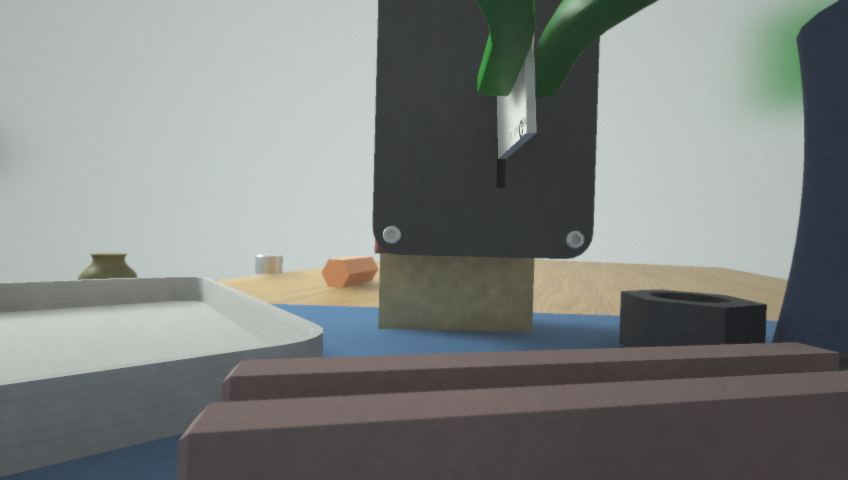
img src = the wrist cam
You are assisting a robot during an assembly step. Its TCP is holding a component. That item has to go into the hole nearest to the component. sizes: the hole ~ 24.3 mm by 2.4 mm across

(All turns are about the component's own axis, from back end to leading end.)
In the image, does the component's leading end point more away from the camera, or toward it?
away
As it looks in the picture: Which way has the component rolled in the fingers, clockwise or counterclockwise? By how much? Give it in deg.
counterclockwise, 3°
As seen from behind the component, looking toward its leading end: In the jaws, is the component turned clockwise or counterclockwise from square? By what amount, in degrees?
counterclockwise, 3°
